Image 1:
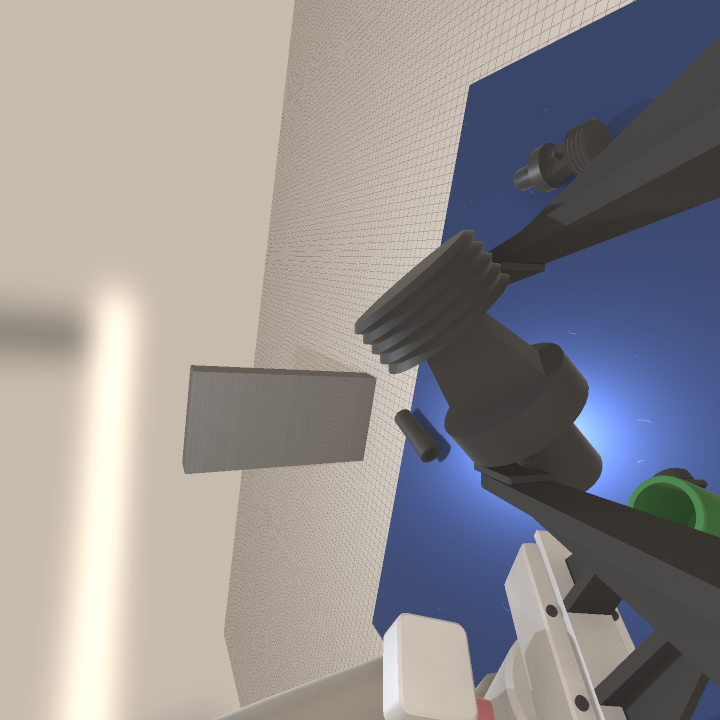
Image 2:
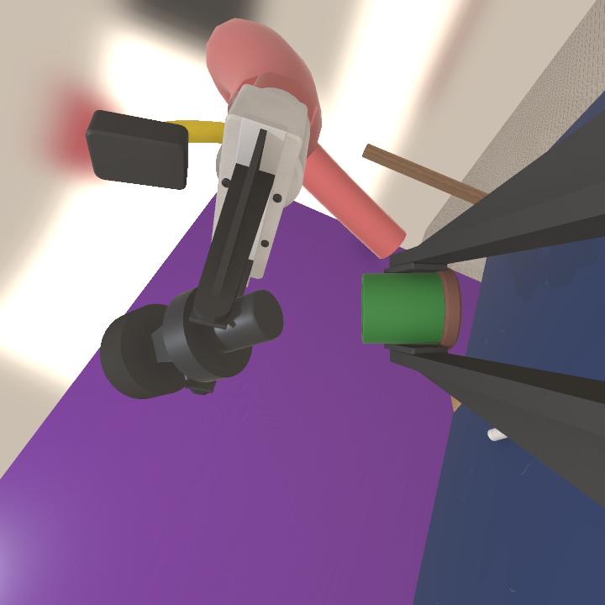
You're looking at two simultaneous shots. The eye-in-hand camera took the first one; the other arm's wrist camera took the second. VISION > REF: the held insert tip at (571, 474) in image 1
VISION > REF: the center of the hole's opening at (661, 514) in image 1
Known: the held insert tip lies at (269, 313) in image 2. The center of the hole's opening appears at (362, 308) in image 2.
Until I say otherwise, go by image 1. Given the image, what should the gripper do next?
Tilt the held insert's rear end 26° down in the image, pivoting on its tip. Shift the held insert 1.2 mm down in the image and 1.5 mm closer to the camera. Then slide it straight in.
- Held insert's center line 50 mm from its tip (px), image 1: (461, 343)
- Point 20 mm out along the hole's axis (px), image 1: (609, 494)
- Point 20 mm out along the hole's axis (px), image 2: (304, 308)
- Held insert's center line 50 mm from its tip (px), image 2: (175, 344)
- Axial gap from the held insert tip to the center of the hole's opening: 32.8 mm
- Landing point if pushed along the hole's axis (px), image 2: (362, 314)
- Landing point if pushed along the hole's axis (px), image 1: (658, 508)
